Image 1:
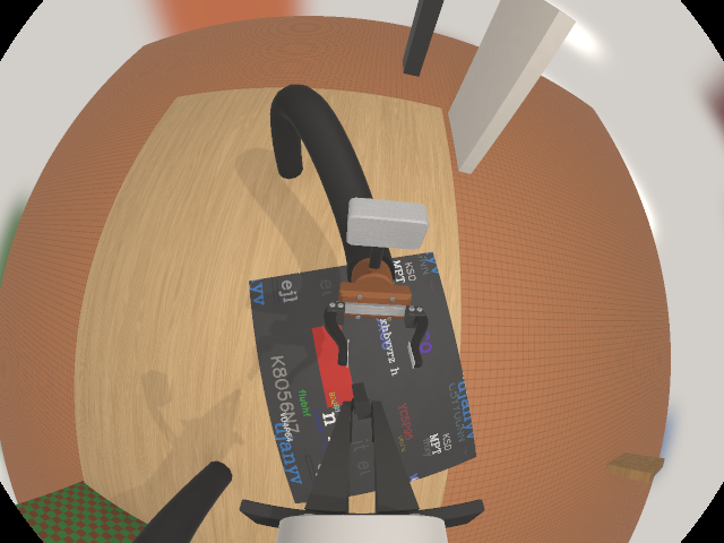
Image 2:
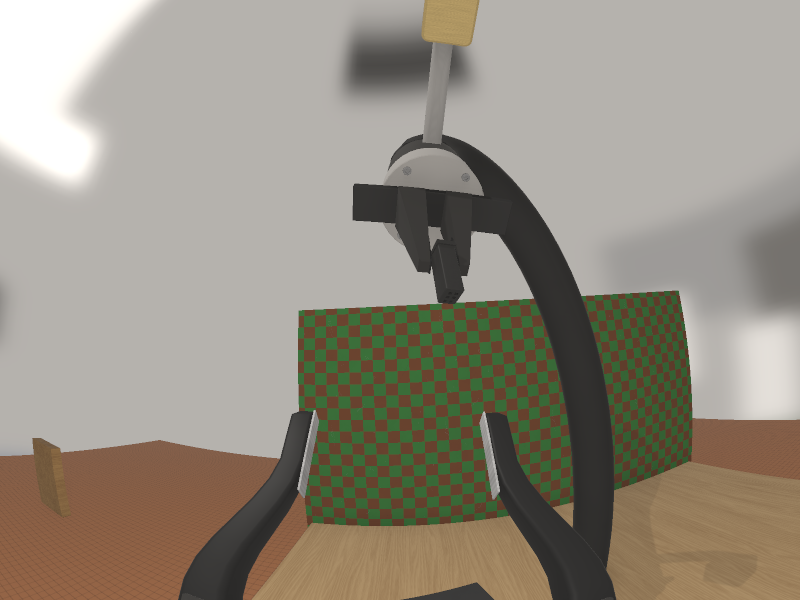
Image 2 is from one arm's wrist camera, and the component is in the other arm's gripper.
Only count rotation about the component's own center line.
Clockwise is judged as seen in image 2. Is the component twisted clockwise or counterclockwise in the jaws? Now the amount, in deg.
clockwise, 11°
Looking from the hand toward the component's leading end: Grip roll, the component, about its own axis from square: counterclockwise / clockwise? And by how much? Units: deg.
counterclockwise, 11°
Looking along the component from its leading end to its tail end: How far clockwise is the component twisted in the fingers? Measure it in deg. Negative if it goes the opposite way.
11
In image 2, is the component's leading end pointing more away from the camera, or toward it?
toward
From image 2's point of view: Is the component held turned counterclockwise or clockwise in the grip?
clockwise
